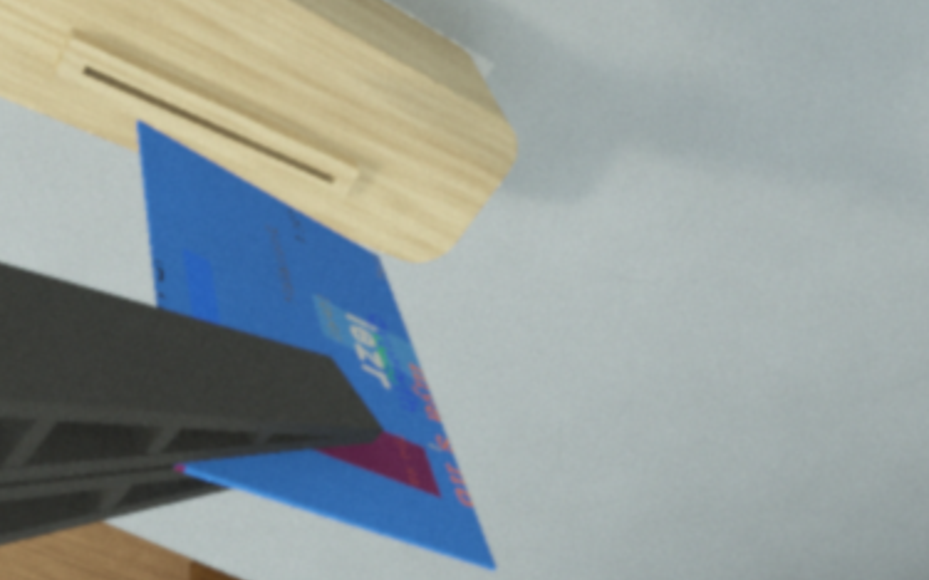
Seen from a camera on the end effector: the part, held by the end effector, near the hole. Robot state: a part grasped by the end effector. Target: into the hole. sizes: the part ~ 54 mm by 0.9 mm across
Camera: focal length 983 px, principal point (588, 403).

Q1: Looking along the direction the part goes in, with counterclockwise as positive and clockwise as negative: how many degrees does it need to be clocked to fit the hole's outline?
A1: 7.6°

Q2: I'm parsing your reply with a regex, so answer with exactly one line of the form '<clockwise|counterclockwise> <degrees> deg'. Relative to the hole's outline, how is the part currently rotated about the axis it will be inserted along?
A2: clockwise 7.6 deg

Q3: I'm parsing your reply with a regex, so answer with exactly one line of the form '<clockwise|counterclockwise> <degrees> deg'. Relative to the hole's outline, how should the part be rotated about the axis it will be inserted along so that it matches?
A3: counterclockwise 7.6 deg

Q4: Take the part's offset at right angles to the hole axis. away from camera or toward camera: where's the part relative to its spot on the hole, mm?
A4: toward camera, 1.2 mm

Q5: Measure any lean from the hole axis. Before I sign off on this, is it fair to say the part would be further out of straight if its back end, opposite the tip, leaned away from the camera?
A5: No

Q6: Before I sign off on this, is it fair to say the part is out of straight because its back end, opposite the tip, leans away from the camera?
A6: No

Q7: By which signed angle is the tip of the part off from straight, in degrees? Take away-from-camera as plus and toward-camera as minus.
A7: +1.6°

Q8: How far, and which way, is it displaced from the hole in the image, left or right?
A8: 6.6 mm right

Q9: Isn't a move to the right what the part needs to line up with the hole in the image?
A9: No
